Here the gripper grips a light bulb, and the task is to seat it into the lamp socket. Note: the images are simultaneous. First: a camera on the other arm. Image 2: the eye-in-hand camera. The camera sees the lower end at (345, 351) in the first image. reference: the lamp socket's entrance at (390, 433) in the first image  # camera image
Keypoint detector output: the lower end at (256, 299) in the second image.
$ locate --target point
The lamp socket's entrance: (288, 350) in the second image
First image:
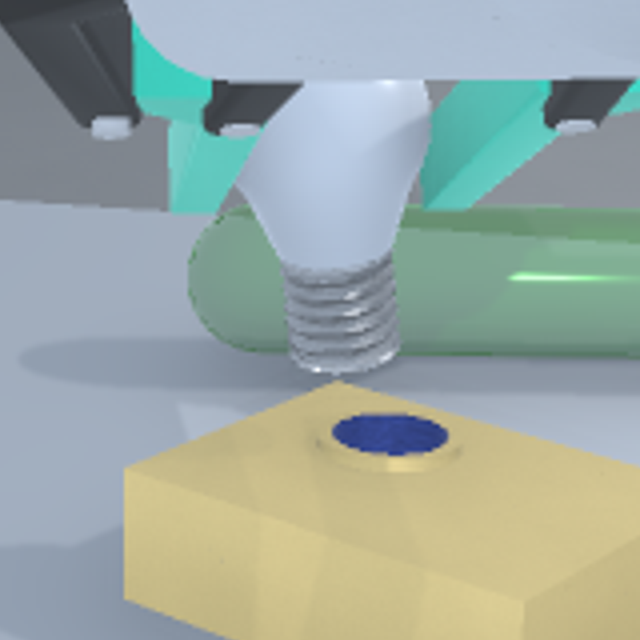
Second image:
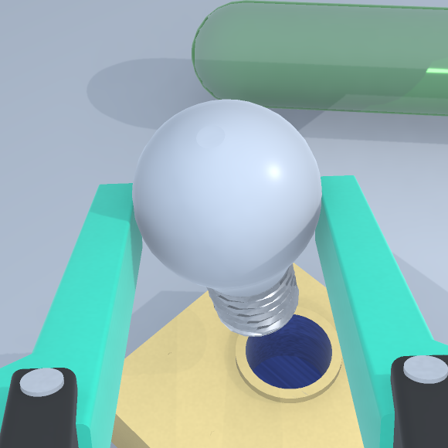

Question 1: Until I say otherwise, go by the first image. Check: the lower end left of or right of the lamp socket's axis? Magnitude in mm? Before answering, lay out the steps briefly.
Lower end at (345, 351), lamp socket at (390, 433)
Gap along the axis ≈ 11.3 mm
Pushed straight in, it lands at (342, 423)
Its miss has a component of 47.8 px left
Scale that way ≈ 6.74 px/mm
Offset = 47.8 / 6.74 = 7.1 mm
Answer: left, 7.1 mm

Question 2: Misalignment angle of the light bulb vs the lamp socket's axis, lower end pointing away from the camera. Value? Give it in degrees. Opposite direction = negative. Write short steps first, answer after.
If it were straight, the light bulb would be seen about 71° from end-on
It's seen about 65° from end-on
Its tail end leans 71 - 65 = 6° toward the camera, so its lower end points away from the camera
Answer: +6

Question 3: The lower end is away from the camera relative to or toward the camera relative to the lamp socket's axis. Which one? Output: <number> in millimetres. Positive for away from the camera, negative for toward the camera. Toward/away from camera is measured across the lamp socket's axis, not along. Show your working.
The first image: lower end at (345, 351), lamp socket at (390, 433)
The second image: lower end at (256, 299), lamp socket at (288, 350)
Let g be the gap along the axis, d the offset away from the first image's camera, and s the offset to the right in the first image
s ≈ -7.1 mm
In the first image it looks 11.8 mm out along the axis: 0.94 g + 0.35 d = 11.8
In the second image it looks 9.3 mm out along the axis: 0.51 g + 0.86 d - 0.07 s = 9.3
Solving: g = 11.2 mm, d = 3.6 mm
Answer: +3.6

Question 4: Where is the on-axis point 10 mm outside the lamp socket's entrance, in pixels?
(392, 369)

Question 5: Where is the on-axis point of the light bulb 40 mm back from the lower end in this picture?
(320, 96)

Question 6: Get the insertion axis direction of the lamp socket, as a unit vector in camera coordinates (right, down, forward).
[-0.01, 0.95, 0.30]

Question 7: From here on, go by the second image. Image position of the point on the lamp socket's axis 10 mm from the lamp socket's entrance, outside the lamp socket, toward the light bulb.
(290, 323)

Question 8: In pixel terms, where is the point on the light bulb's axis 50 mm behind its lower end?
(212, 142)

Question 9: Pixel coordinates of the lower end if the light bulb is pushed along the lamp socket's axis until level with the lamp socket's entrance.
(256, 330)
